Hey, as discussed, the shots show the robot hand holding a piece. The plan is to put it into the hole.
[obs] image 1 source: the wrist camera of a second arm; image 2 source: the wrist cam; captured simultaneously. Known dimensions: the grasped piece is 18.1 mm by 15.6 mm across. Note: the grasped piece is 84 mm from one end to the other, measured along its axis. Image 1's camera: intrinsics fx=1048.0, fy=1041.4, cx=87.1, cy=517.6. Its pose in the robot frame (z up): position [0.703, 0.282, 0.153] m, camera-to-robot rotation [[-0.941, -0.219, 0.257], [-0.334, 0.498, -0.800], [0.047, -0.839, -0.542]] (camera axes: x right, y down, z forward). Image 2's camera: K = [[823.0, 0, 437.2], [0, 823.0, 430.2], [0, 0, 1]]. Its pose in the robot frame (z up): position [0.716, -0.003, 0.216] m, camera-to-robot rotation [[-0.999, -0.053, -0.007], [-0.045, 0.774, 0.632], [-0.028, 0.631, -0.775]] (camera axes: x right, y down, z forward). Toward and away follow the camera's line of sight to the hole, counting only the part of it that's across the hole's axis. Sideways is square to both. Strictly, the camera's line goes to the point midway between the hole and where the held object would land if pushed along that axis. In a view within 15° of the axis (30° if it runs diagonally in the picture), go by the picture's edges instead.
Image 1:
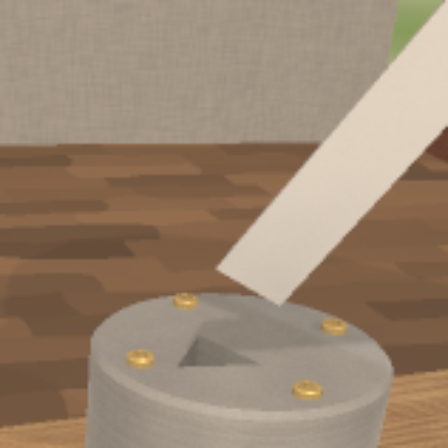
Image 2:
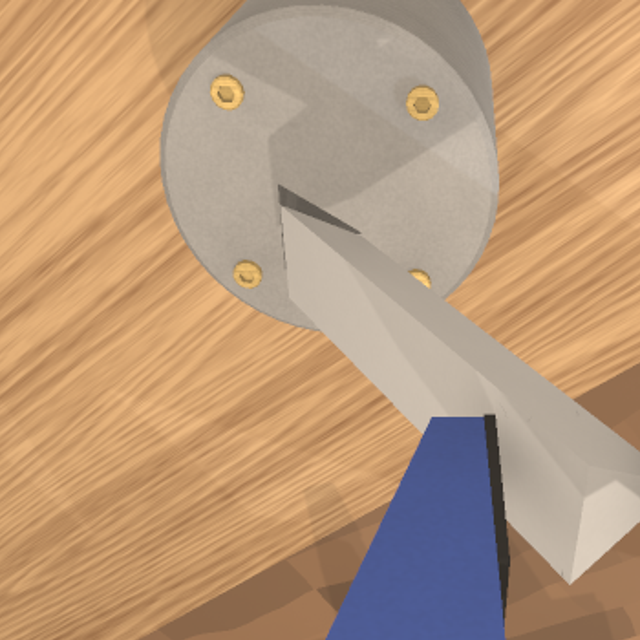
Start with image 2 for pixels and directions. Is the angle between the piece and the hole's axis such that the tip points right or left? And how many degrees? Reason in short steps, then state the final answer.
Tip at (311, 247)
50 mm back along its center line: (456, 374)
If it were straight, that would be at (257, 414)
The difference has a component of 175.8 px right
At about 7.15 px/mm, that's 175.8 / 7.15 = 24.6 mm
Its tail end leans asin(24.6 / 50) = 29° that way, so its tip points left
Answer: 29° left
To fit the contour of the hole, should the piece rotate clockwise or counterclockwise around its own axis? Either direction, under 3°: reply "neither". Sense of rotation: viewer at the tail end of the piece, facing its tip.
neither
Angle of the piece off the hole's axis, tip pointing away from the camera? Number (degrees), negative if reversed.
15
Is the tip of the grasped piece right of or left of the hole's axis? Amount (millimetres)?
1.6 mm right
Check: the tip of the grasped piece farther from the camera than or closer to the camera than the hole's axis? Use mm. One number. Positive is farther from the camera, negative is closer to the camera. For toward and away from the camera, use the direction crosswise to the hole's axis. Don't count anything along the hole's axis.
-5.9
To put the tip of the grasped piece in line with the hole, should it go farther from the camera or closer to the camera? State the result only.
farther
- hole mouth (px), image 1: (212, 355)
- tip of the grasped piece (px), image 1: (243, 274)
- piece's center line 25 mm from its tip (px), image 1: (324, 181)
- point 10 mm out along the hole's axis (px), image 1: (217, 312)
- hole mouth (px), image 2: (308, 229)
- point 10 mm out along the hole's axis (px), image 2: (300, 252)
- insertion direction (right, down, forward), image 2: [0.03, -0.63, 0.78]
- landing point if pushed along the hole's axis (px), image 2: (324, 207)
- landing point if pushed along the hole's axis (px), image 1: (232, 349)
